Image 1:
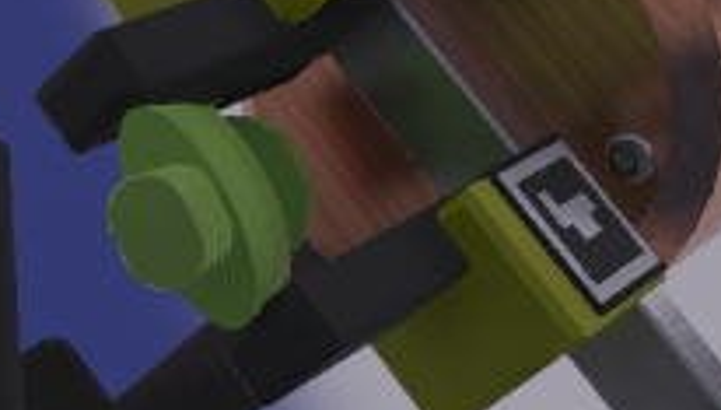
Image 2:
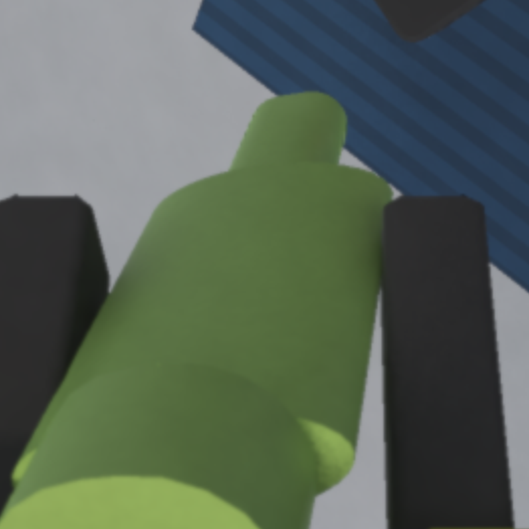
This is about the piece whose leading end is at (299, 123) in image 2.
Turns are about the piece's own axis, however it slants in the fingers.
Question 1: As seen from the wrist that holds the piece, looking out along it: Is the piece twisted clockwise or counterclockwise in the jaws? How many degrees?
counterclockwise, 11.2 deg

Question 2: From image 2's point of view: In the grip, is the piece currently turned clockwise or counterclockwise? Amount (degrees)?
counterclockwise, 11.2 deg

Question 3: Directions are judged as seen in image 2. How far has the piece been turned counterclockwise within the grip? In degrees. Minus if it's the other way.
11.2

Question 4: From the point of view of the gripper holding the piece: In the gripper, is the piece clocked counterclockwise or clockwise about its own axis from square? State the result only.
counterclockwise
